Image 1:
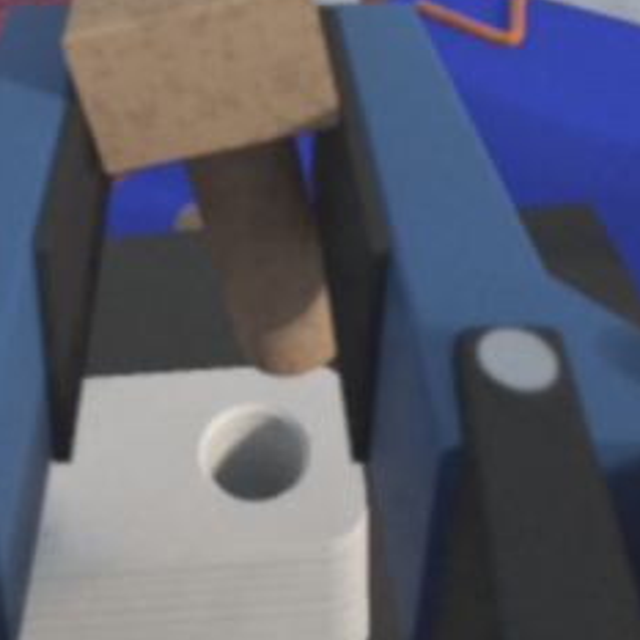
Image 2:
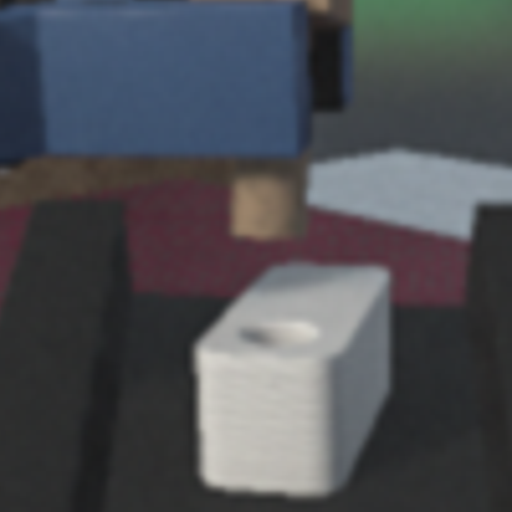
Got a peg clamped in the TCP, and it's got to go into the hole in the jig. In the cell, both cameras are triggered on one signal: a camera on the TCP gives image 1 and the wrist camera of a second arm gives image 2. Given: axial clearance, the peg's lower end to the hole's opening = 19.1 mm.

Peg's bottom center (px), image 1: (291,333)
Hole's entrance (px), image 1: (254,450)
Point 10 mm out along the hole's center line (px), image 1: (249,394)
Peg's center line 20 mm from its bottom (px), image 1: (254,204)
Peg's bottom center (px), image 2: (270,234)
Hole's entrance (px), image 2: (278,333)
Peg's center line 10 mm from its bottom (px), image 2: (271,175)
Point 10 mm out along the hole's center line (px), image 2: (277,278)
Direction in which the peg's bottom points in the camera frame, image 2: [-0.02, 1.00, 0.05]
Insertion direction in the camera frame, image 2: [0.02, 0.98, 0.20]
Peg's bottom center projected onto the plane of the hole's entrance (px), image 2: (273,342)
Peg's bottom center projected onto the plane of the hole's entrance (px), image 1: (297,444)
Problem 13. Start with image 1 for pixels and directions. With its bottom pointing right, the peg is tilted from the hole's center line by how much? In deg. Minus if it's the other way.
9
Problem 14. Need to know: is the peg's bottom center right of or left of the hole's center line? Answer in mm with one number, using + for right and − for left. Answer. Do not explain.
6
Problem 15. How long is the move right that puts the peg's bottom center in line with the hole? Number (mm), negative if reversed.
-6
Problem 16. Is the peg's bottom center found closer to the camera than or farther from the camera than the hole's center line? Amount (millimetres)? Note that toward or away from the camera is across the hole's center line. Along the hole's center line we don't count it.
1 mm farther
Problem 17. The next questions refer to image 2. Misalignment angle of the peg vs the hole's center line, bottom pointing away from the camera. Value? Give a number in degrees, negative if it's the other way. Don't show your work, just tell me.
-9
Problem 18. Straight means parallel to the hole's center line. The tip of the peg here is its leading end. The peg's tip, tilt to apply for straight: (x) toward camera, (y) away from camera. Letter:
y
